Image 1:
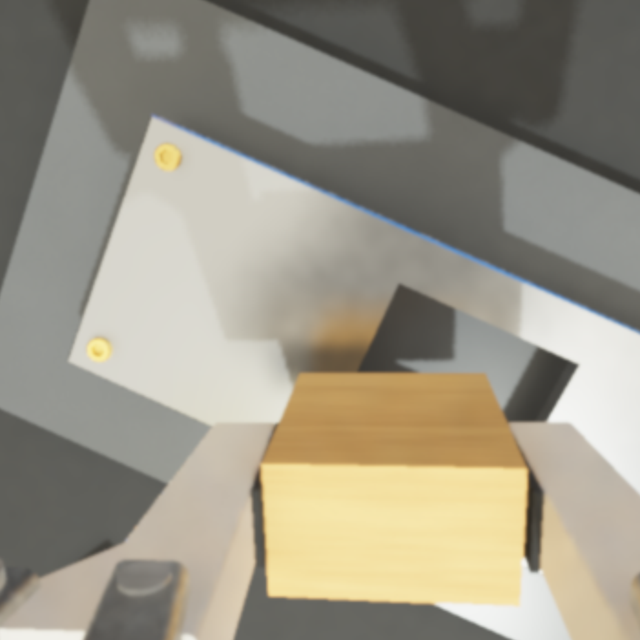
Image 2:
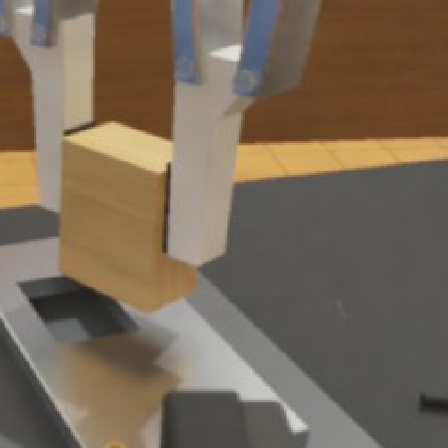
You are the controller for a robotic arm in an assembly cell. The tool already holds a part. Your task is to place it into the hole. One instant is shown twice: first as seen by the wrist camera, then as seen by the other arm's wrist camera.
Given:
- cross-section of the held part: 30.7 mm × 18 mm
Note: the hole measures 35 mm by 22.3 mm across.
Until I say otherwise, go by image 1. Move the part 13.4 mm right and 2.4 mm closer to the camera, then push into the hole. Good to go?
No. Turn the part 25° clockwise, as seen from its rear end. Then make that move, and guide it straight in.
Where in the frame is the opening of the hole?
[461, 378]
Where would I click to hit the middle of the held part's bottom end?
[391, 423]
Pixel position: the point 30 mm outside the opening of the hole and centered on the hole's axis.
[485, 440]
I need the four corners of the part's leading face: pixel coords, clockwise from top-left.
[299, 372], [485, 372], [482, 473], [303, 470]
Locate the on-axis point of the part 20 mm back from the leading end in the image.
[391, 475]
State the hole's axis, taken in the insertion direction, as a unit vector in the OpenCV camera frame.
[0.11, -0.24, 0.96]
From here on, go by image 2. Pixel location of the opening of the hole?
[76, 305]
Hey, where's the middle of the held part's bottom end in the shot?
[125, 281]
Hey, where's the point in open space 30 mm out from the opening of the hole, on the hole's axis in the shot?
[77, 200]
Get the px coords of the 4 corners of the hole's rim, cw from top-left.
[15, 282], [91, 270], [141, 329], [58, 344]
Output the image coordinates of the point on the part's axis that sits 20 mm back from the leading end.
[130, 209]
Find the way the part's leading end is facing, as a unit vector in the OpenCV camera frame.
[-0.03, 0.88, 0.48]
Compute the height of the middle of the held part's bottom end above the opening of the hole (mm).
10.0
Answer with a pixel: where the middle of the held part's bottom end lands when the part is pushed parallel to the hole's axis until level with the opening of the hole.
[124, 315]
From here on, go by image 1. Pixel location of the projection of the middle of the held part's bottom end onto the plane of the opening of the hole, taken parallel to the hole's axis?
[390, 404]
